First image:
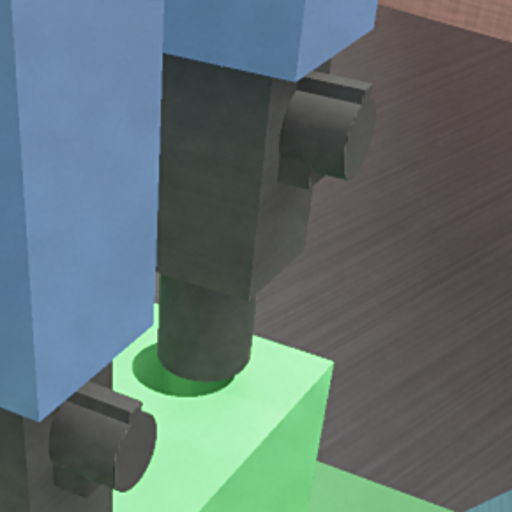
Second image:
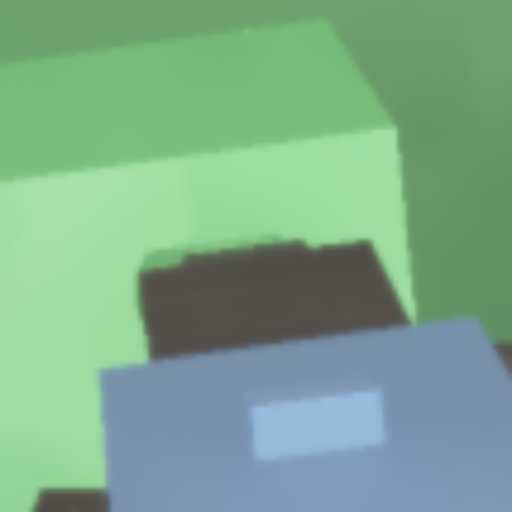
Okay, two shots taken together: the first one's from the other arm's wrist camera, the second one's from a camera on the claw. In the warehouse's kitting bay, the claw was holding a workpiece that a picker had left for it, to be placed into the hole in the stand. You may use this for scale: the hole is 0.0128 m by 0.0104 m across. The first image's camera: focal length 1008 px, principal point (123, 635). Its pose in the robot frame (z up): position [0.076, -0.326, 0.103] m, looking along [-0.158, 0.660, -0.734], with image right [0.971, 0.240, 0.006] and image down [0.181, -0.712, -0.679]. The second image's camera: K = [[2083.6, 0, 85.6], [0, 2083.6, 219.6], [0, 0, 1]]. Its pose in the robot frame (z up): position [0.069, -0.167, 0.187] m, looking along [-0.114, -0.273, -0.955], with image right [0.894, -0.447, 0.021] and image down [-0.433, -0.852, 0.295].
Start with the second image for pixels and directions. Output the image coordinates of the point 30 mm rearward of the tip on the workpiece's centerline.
(292, 441)
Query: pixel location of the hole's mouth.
(218, 290)
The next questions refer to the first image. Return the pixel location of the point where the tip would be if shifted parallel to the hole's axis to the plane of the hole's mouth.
(202, 369)
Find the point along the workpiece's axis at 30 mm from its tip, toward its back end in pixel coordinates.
(223, 87)
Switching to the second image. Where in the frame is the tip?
(246, 284)
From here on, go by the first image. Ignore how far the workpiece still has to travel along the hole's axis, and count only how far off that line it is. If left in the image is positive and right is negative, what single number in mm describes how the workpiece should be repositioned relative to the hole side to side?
+2.2 mm
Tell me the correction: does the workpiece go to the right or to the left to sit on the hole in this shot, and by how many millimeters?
To the left, 2.2 millimeters
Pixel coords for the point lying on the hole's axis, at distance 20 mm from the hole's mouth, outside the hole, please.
(193, 203)
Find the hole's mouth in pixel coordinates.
(184, 367)
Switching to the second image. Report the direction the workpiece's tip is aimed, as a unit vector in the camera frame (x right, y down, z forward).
[-0.02, -0.30, 0.96]
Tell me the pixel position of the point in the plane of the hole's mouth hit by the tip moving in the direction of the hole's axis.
(244, 277)
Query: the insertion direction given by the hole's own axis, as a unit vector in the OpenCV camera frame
[-0.02, -0.30, 0.96]
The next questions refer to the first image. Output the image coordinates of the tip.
(203, 356)
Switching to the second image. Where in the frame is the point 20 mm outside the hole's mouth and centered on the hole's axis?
(242, 387)
